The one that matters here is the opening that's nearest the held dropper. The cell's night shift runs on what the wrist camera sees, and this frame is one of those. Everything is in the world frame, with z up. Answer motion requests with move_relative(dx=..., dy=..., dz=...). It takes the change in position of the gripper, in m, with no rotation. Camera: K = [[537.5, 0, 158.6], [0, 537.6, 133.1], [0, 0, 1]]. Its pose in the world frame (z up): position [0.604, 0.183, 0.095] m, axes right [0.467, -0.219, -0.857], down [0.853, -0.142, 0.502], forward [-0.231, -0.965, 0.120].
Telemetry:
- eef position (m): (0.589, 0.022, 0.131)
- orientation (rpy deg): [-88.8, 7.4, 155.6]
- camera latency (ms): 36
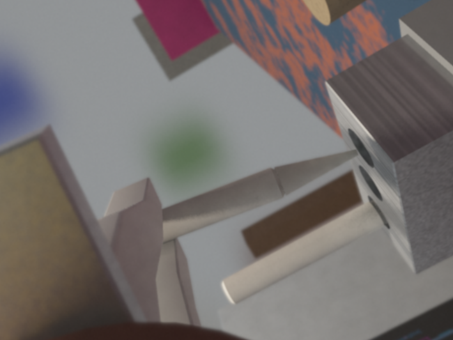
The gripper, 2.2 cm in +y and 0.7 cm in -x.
move_relative(dx=-0.007, dy=0.022, dz=0.000)
